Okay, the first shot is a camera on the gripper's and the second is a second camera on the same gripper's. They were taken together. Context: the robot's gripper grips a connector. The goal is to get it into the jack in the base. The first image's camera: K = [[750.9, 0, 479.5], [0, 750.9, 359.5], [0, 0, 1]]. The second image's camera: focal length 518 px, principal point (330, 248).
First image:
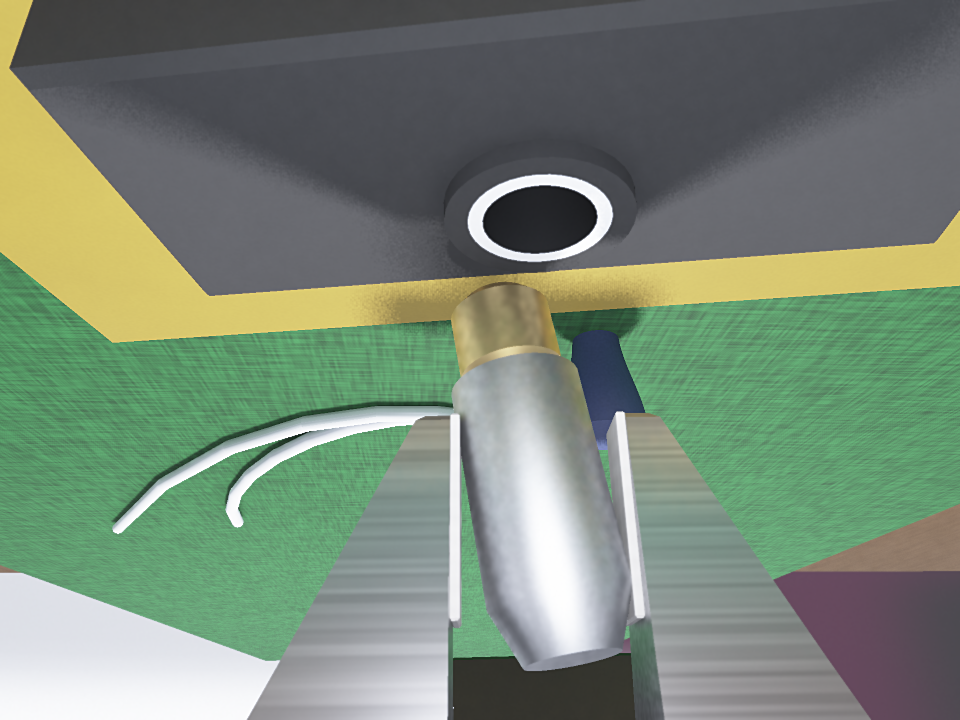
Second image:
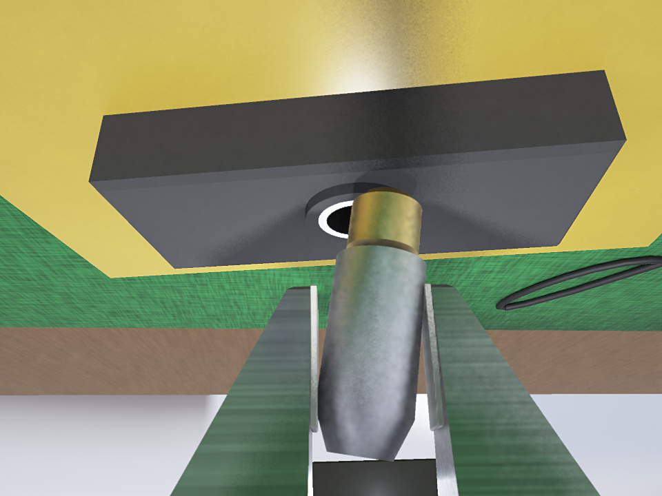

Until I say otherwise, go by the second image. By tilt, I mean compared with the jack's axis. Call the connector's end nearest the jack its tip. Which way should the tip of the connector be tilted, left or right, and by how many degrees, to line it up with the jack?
Left, 9 degrees

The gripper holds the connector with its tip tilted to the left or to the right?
The tip is tilted to the right.

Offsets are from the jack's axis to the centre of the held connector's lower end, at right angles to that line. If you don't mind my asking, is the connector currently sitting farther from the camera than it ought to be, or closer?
closer

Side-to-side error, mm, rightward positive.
7 mm

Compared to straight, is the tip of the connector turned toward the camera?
Yes

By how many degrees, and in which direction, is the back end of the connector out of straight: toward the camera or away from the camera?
4°, away from the camera
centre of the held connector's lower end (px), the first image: (497, 302)
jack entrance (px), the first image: (539, 221)
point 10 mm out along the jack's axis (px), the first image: (543, 288)
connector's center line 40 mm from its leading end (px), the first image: (555, 577)
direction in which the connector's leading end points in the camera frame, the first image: [-0.16, -0.86, 0.49]
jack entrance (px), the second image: (358, 220)
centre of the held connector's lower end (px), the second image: (387, 198)
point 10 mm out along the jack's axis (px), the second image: (359, 259)
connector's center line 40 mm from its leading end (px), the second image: (365, 400)
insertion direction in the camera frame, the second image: [-0.01, -0.90, 0.43]
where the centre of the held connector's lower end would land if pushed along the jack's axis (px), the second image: (387, 185)
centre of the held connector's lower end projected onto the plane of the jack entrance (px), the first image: (496, 283)

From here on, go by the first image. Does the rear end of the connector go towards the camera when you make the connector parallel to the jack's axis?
no

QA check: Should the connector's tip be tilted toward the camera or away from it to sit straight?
The tip should be tilted 4° toward the camera.
